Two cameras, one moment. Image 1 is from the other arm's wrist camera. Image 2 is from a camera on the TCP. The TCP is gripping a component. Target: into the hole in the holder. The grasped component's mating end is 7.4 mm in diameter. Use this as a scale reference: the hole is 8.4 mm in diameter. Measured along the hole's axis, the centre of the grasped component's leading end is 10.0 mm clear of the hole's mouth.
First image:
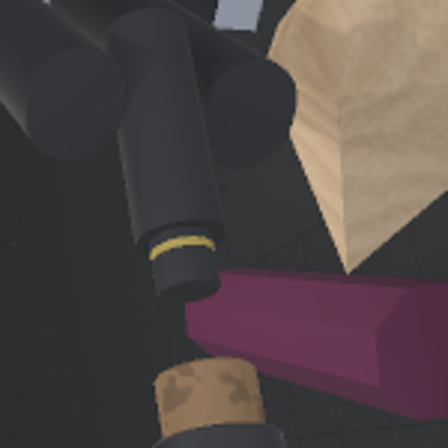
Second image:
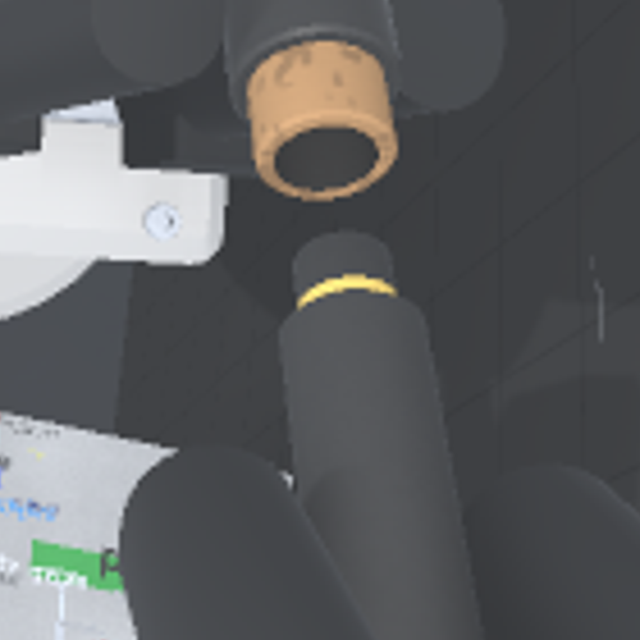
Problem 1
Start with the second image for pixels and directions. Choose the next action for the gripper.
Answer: It's lined up and straight, so push it straight in.
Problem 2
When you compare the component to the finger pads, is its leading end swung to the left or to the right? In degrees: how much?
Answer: 0°
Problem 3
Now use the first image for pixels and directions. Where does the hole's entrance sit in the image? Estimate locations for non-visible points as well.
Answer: [203, 373]
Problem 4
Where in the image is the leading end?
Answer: [189, 292]
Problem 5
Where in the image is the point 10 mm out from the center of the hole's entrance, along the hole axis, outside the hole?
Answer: [189, 292]
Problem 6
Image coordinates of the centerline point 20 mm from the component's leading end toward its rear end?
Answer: [163, 143]
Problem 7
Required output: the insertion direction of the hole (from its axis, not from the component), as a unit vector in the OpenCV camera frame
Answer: [0.08, 0.92, -0.38]
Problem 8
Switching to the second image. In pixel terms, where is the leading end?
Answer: [340, 258]
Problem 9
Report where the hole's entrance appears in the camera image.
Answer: [326, 159]
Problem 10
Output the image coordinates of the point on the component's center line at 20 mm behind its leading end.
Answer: [375, 490]
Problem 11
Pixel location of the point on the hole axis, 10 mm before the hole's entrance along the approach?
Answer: [340, 258]
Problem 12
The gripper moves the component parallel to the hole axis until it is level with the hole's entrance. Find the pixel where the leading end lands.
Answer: [326, 159]
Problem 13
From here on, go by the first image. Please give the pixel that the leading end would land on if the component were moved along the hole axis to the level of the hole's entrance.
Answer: [203, 373]
